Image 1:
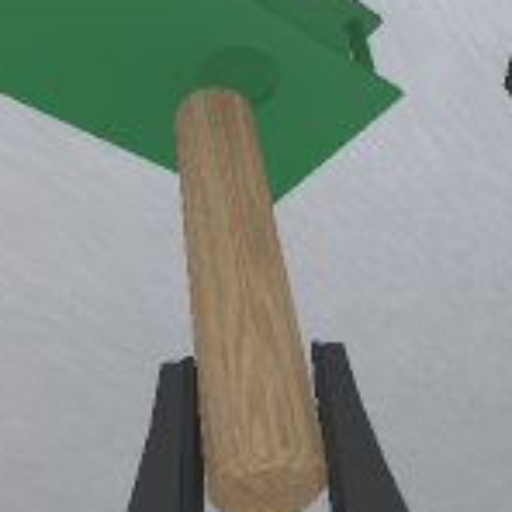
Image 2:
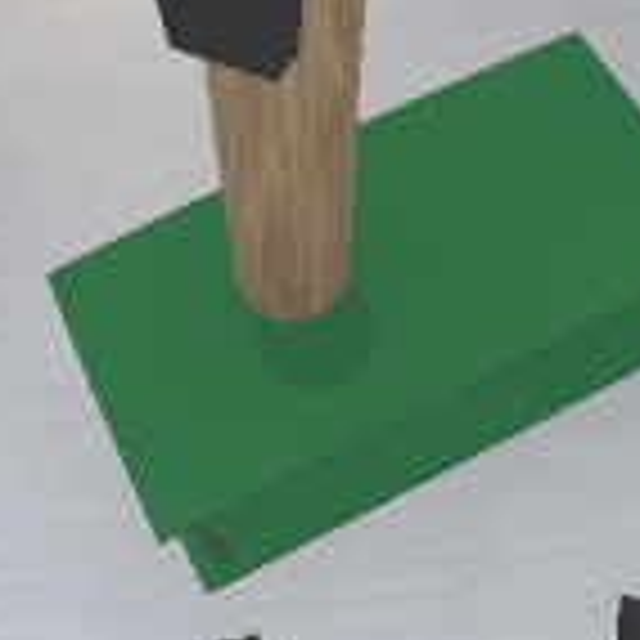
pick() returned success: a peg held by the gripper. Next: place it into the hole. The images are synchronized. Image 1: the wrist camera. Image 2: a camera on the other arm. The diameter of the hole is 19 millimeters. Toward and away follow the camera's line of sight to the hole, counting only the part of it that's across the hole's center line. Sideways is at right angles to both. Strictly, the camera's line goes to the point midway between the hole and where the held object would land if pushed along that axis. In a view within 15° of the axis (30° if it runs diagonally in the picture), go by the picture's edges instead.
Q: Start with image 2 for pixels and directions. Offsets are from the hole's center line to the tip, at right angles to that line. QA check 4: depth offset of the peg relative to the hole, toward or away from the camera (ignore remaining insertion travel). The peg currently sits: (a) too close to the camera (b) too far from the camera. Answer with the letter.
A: b

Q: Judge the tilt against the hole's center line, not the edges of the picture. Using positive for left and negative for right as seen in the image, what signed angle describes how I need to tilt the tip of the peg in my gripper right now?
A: -6°

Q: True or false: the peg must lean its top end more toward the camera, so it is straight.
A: False

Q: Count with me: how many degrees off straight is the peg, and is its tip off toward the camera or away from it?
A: 9 degrees, away from the camera.

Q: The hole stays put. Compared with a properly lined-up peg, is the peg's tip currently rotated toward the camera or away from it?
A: The tip is rotated 9° away from the camera.
